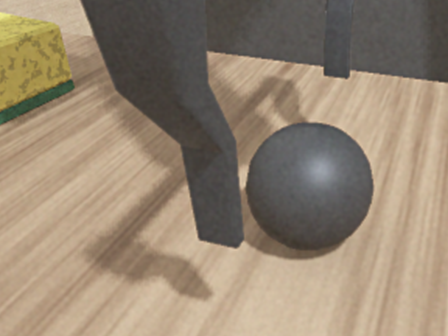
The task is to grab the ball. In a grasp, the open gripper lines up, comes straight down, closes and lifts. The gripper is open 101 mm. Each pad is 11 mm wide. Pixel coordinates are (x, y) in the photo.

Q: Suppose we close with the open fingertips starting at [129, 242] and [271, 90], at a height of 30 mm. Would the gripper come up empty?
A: Yes
